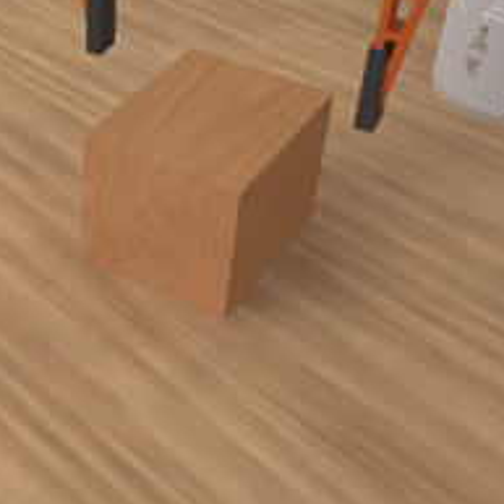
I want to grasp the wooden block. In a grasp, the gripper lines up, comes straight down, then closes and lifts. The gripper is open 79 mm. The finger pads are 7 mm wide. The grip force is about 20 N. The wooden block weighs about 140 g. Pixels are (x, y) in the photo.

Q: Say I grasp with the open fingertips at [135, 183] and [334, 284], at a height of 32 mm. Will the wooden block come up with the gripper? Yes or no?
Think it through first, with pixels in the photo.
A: Way in: a finger hits the wooden block at [128, 134].
Answer: No
